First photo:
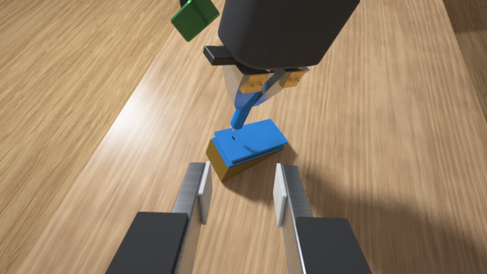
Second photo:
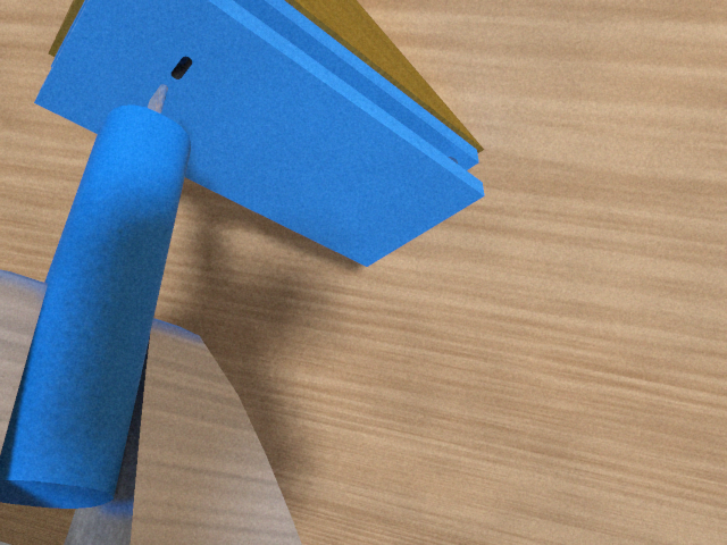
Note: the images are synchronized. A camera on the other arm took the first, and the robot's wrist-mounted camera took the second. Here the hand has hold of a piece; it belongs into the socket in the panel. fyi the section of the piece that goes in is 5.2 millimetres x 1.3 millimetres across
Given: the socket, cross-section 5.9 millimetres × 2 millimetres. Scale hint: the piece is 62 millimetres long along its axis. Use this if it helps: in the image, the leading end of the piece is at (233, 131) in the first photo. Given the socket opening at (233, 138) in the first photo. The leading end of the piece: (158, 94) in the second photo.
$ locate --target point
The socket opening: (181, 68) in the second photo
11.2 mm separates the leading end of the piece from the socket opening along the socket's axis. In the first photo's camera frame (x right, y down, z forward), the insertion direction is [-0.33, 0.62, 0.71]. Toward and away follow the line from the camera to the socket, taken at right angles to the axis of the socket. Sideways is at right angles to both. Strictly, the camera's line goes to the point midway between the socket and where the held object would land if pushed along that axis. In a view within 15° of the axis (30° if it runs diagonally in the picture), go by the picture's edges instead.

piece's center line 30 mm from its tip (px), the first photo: (241, 112)
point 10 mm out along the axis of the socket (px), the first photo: (236, 132)
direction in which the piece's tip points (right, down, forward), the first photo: [-0.32, 0.62, 0.71]
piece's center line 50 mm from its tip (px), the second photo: (76, 383)
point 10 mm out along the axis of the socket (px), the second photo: (171, 105)
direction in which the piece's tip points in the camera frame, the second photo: [-0.01, -0.84, 0.55]
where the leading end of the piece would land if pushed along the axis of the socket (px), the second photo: (170, 51)
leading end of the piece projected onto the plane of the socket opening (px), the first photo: (230, 137)

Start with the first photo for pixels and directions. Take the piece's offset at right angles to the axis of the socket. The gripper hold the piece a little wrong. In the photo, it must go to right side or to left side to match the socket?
Right side

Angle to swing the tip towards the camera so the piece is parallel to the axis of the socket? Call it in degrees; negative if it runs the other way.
0

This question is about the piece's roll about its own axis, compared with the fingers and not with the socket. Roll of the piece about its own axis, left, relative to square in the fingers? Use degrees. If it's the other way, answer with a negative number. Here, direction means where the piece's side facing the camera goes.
-1

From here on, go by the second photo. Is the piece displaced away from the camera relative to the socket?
No

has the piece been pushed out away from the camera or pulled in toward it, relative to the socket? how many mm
pulled in toward the camera, 3 mm
